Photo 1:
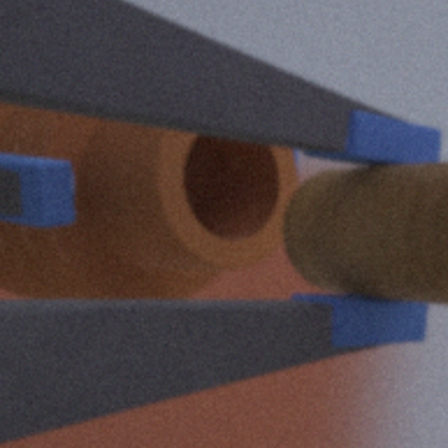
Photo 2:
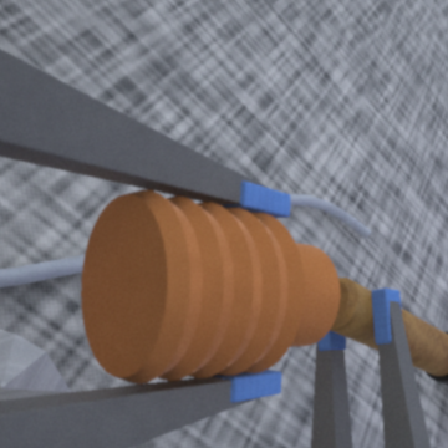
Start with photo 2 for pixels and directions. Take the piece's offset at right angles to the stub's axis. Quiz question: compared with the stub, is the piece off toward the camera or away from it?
Toward it

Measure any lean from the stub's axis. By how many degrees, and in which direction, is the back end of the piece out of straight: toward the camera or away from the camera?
6°, toward the camera

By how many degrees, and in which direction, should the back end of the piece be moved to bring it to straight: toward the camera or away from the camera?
6°, away from the camera

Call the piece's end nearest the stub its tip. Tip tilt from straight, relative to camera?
6° away from the camera.

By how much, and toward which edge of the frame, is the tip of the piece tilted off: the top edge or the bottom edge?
16° toward the top edge

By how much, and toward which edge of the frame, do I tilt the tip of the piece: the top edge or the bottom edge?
16° toward the bottom edge

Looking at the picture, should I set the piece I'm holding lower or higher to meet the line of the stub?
higher

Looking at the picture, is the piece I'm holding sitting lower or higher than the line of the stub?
lower

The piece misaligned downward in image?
Yes
